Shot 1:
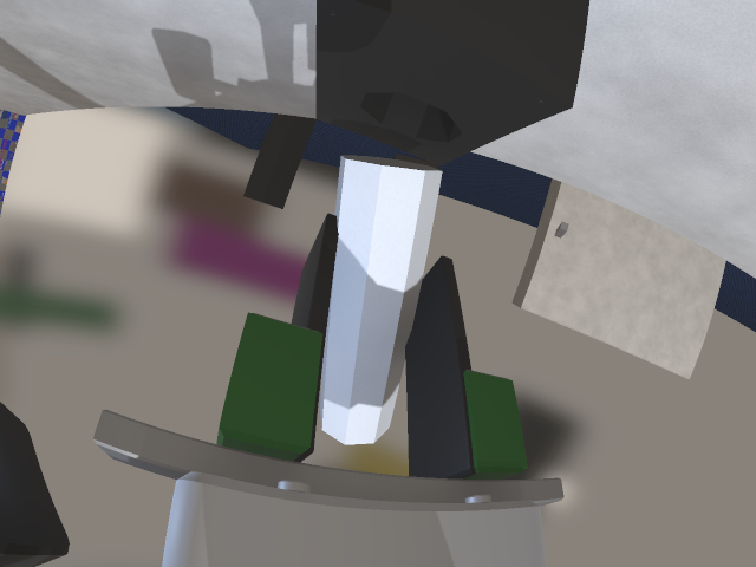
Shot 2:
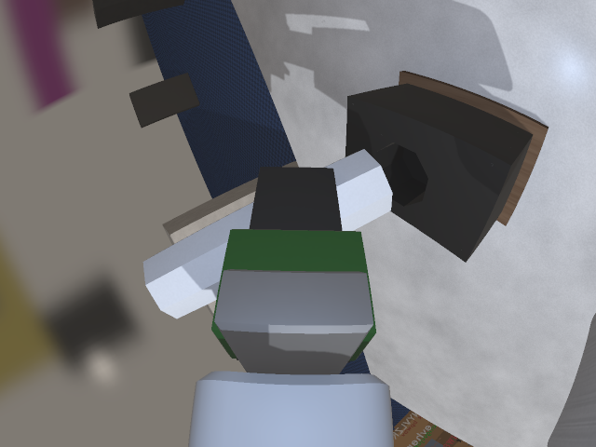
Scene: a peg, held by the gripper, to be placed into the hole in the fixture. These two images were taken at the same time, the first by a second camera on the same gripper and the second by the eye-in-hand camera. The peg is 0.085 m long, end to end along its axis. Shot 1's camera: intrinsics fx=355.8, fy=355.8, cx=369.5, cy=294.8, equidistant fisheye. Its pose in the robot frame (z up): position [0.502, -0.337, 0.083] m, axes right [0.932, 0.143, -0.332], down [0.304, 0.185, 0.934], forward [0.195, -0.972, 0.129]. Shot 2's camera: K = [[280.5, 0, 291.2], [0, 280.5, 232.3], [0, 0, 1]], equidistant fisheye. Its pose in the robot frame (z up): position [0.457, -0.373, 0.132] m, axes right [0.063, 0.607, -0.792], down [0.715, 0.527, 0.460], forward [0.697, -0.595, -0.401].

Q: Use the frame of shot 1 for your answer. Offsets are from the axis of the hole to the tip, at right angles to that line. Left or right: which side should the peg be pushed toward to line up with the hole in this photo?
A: right

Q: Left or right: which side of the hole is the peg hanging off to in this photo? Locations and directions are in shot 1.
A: left

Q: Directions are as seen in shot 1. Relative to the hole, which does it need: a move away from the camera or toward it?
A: toward

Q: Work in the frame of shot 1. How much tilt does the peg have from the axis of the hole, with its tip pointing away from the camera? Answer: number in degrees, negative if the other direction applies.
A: -18

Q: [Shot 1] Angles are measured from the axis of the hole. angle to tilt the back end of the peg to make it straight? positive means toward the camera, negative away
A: +18°

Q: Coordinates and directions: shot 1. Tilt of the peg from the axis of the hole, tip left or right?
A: left

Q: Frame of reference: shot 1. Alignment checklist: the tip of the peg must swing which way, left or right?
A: right
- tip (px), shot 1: [390, 162]
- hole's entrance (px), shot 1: [409, 118]
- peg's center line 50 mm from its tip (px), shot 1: [366, 335]
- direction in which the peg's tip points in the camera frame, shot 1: [0.12, -0.89, -0.44]
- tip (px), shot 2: [372, 180]
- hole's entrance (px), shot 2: [399, 175]
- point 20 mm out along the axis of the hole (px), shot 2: [365, 195]
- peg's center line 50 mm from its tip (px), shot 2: [247, 243]
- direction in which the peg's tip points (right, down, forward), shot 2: [0.89, -0.45, 0.04]
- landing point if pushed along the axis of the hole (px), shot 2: [390, 170]
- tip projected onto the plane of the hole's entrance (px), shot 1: [405, 123]

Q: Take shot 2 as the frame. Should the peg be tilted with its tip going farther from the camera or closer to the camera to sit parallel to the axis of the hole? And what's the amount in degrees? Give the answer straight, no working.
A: farther, 21°

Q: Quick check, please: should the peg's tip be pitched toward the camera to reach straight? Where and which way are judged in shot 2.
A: No
